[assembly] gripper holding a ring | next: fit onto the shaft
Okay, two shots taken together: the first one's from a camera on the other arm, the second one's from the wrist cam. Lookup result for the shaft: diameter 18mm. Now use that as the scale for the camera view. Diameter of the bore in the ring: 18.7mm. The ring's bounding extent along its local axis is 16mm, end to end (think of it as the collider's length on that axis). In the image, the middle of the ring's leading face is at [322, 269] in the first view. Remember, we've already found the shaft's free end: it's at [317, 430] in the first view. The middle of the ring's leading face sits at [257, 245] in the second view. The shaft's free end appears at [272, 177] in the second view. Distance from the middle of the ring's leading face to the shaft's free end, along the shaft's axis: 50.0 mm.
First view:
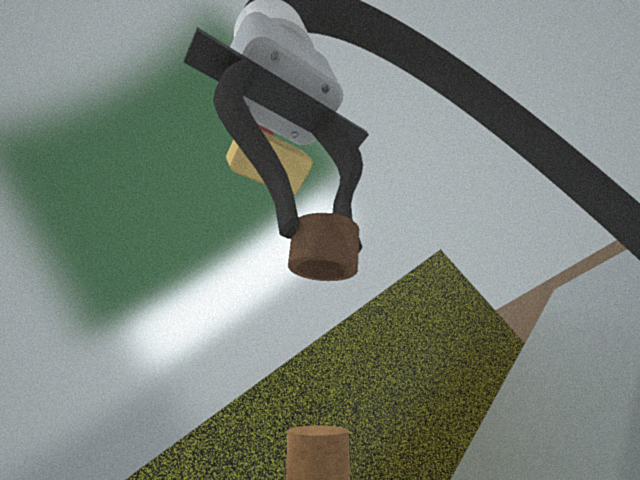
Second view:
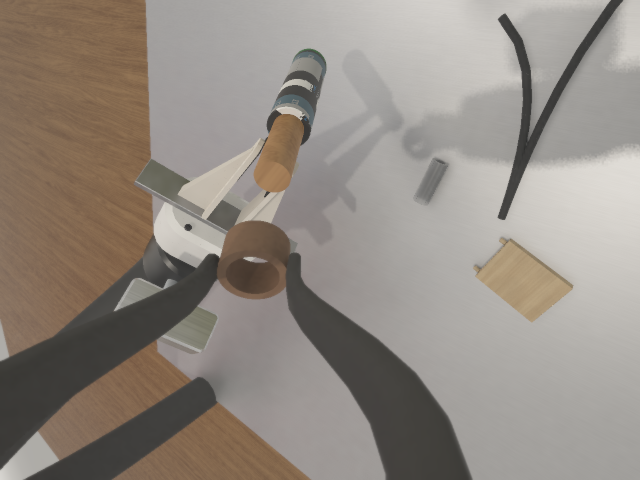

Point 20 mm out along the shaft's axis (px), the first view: [318, 359]
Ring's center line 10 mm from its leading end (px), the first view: [324, 244]
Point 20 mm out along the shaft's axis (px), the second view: [263, 203]
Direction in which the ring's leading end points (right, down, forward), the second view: [-0.01, -0.66, 0.75]
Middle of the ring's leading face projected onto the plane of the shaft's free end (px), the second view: [281, 171]
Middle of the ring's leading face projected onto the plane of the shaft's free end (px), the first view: [323, 427]

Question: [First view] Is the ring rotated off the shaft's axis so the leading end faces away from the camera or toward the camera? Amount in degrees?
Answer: 6° toward

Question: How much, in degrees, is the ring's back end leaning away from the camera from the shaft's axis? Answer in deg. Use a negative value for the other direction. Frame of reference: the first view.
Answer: 6

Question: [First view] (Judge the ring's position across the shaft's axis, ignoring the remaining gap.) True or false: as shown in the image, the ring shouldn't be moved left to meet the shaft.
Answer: False

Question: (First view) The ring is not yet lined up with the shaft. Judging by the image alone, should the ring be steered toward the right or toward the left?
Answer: Toward the left

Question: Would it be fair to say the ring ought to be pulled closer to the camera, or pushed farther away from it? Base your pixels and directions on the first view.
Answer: pulled

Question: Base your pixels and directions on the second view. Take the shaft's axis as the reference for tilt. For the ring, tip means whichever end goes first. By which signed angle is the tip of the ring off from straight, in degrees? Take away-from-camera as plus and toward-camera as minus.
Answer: +4°

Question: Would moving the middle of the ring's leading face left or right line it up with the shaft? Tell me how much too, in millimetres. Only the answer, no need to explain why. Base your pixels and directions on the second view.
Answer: 3.1 mm left

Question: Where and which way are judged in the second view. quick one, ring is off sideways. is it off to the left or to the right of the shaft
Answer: to the right
